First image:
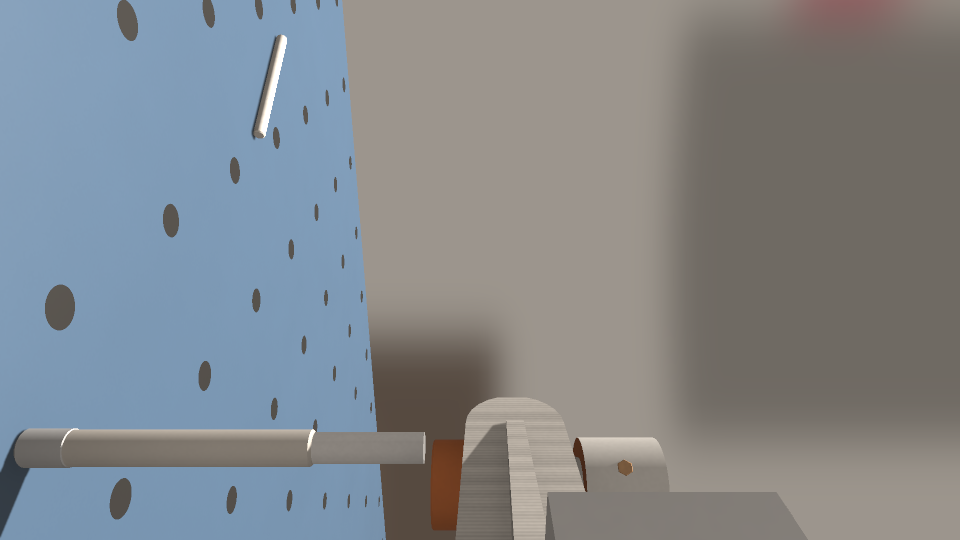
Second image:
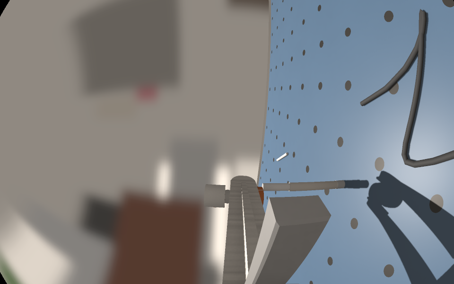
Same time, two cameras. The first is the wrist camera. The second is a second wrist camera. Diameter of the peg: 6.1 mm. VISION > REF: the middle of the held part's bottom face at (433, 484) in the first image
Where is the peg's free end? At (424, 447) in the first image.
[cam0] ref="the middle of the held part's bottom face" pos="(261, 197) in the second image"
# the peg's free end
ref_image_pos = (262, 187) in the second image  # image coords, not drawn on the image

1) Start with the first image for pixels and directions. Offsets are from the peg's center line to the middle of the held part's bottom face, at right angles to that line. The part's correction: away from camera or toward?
Away from the camera.
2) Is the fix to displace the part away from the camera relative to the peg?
Yes
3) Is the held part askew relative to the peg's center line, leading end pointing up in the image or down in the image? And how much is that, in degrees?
0°
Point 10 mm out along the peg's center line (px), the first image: (475, 447)
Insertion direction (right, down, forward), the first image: [-1.00, 0.00, 0.00]
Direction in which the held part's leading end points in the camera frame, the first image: [-1.00, 0.00, 0.00]
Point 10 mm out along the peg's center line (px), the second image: (249, 186)
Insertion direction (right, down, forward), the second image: [1.00, 0.05, 0.02]
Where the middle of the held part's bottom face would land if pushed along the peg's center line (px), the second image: (264, 197)
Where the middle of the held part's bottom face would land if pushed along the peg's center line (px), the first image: (419, 484)
